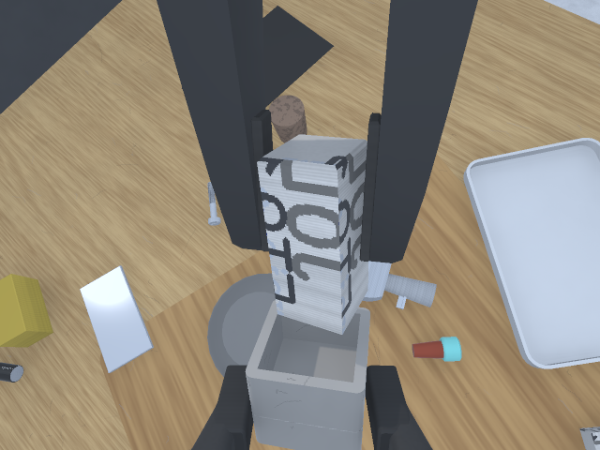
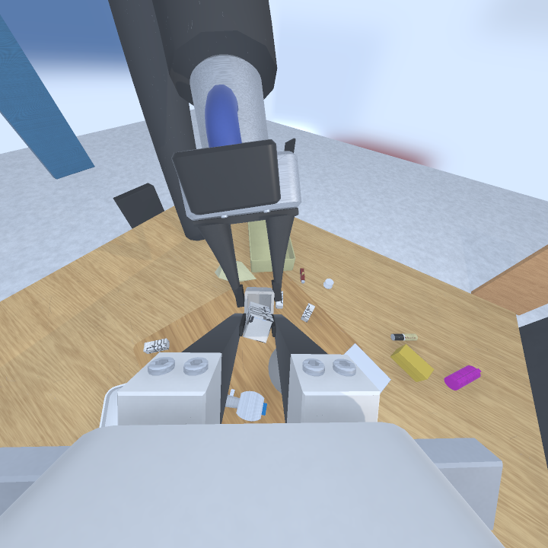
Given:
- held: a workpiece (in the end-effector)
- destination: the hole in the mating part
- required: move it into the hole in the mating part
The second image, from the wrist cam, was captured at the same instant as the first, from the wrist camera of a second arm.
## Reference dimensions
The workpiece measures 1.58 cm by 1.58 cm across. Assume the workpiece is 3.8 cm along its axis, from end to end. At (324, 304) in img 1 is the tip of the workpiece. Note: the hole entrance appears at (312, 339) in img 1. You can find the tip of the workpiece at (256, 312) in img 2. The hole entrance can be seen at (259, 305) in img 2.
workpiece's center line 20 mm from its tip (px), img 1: (319, 230)
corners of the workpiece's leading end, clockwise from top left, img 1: (310, 279), (363, 293), (340, 334), (282, 315)
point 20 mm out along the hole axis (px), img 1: (310, 270)
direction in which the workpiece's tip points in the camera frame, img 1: [0.07, 0.87, 0.49]
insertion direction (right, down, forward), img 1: [0.04, 0.87, 0.49]
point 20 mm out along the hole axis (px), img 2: (259, 312)
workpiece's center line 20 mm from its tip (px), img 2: (257, 320)
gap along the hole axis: 7.4 mm
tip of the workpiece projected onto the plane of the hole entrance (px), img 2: (256, 310)
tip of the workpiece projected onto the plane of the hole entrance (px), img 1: (324, 327)

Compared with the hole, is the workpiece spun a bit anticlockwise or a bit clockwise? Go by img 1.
clockwise

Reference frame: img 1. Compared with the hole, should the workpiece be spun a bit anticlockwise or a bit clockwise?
anticlockwise

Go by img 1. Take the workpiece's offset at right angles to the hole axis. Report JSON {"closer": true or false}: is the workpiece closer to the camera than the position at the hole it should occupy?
{"closer": false}

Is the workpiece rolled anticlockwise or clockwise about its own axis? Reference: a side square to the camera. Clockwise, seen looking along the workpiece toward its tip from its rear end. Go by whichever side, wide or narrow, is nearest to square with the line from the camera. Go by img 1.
clockwise

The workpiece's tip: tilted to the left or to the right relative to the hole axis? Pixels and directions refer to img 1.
right

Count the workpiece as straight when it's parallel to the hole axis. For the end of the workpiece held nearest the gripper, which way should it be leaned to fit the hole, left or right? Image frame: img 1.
right

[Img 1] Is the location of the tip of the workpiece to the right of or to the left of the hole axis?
right

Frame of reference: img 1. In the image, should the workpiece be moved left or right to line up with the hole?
Left

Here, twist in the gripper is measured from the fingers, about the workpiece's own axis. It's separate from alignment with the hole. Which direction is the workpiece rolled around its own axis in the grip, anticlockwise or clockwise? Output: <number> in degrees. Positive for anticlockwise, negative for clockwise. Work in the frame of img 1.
-16

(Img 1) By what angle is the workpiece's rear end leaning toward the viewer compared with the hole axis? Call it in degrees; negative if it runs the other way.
0

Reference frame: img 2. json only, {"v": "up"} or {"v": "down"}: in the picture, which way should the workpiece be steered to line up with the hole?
{"v": "up"}

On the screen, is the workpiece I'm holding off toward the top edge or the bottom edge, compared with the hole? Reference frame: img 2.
bottom
